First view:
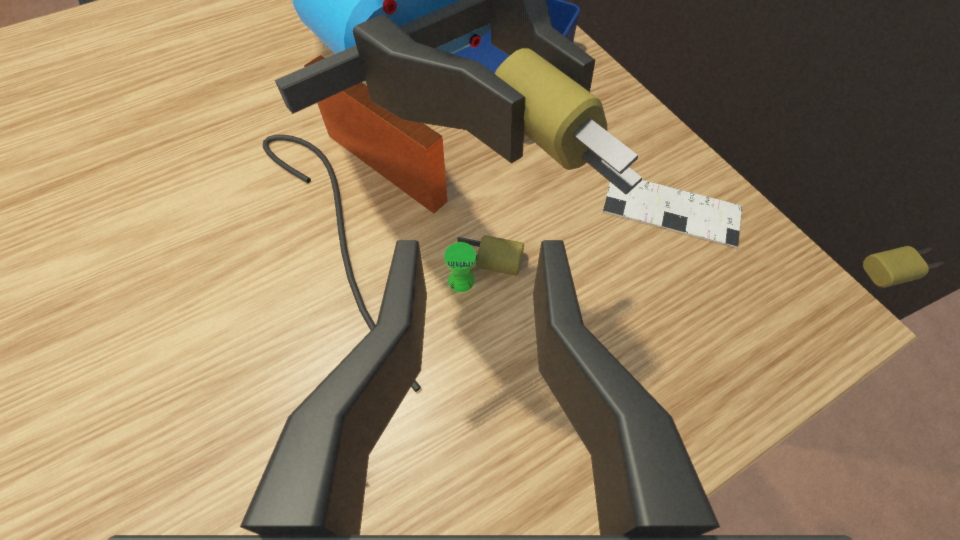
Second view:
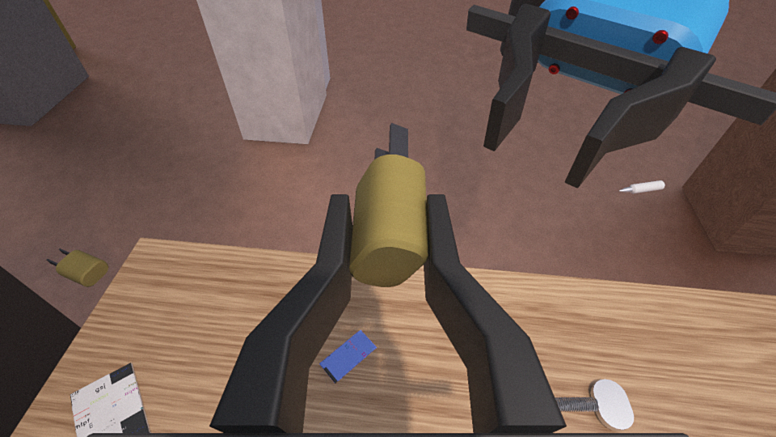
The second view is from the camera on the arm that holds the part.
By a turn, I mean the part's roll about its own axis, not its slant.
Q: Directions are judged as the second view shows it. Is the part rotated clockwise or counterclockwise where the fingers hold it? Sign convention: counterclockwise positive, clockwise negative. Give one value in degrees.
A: -25
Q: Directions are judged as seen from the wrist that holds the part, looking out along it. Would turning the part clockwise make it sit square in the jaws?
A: no
